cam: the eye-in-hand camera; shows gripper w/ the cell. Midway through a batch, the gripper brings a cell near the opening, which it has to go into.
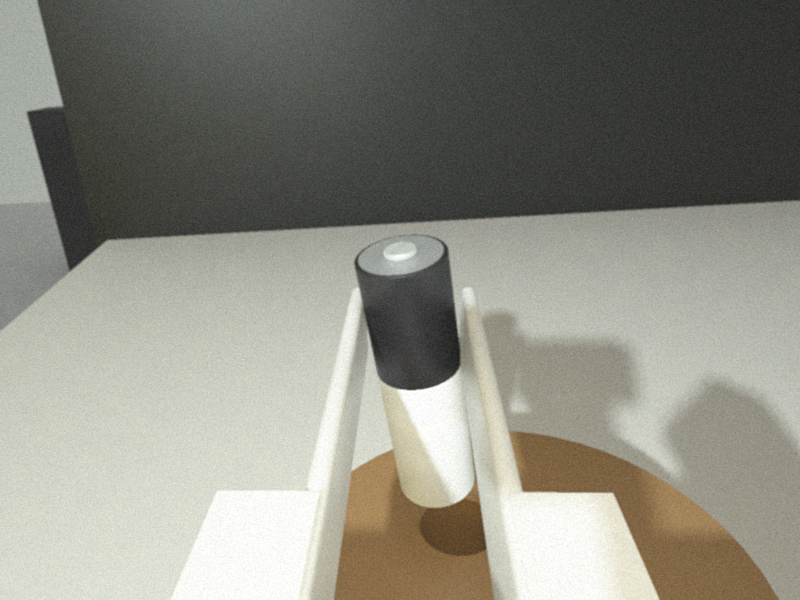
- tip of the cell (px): (437, 477)
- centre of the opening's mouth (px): (458, 523)
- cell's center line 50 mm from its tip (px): (413, 329)
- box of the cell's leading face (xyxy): [400, 450, 474, 508]
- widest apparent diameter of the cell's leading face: 75 px
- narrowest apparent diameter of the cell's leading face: 58 px
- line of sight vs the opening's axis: 45 degrees
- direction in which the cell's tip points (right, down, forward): [0.15, 0.86, 0.50]
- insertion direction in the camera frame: [0.03, 0.92, 0.40]
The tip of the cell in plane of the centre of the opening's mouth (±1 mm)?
no
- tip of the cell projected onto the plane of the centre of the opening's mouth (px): (437, 512)
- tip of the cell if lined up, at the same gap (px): (459, 488)
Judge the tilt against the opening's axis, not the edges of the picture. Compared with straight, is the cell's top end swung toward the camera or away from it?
The top end is swung toward the camera.
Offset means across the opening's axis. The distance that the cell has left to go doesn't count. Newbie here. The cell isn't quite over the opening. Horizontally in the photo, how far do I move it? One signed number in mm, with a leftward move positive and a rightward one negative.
-6.0 mm
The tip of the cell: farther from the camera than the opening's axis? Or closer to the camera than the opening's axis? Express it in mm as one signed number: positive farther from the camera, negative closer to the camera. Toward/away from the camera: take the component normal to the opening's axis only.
3.7
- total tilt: 10 degrees
